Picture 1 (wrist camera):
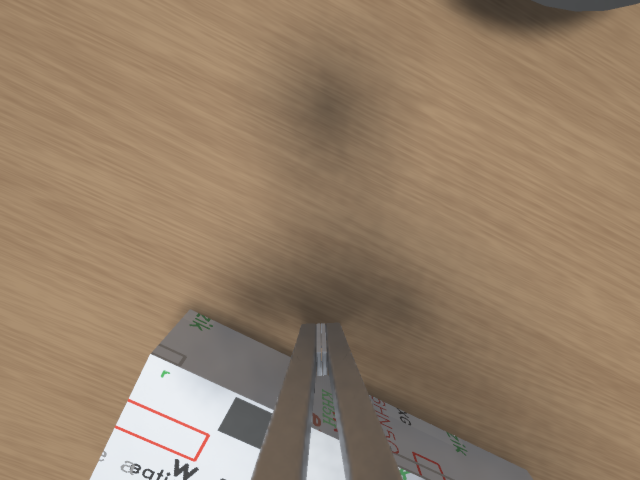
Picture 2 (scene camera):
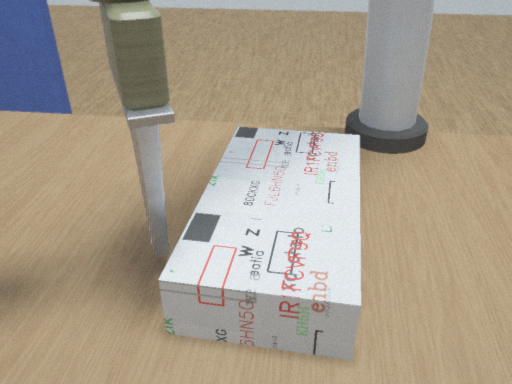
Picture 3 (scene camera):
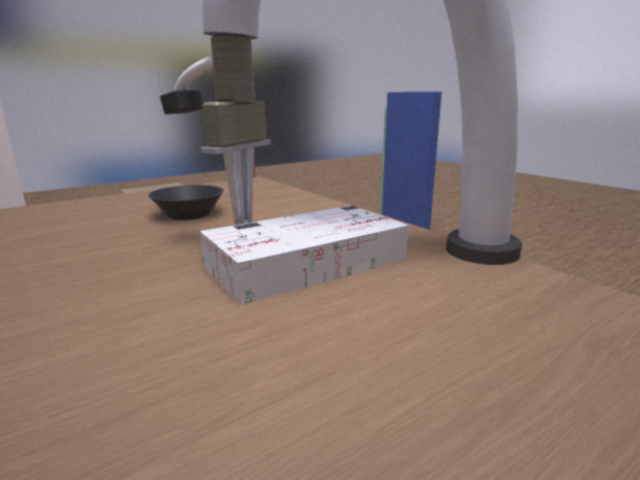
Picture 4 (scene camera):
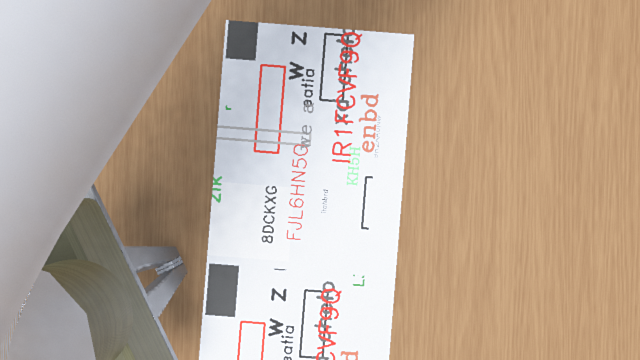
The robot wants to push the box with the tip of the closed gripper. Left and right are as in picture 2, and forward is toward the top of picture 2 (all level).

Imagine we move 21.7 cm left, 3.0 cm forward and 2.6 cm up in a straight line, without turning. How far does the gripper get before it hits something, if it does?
About 14.8 cm
